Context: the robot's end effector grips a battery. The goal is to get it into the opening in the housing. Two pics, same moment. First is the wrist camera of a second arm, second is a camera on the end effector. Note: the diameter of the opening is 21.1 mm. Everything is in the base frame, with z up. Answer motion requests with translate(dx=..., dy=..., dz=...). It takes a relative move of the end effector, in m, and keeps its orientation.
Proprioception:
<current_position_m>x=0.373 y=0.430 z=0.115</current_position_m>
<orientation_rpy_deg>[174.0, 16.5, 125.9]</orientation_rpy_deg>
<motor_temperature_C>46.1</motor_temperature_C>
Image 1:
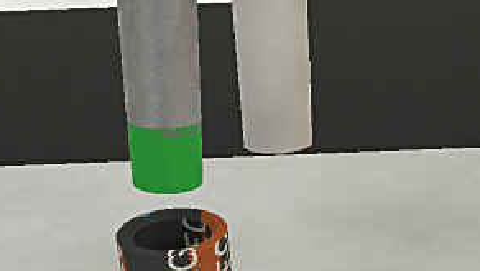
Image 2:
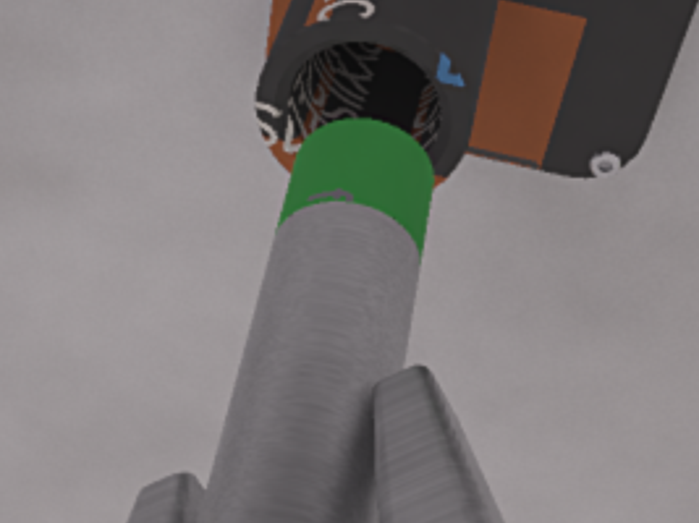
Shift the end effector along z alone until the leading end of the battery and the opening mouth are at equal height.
translate(dx=0.000, dy=0.000, dz=-0.012)
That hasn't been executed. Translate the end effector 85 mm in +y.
translate(dx=0.000, dy=0.085, dz=0.000)
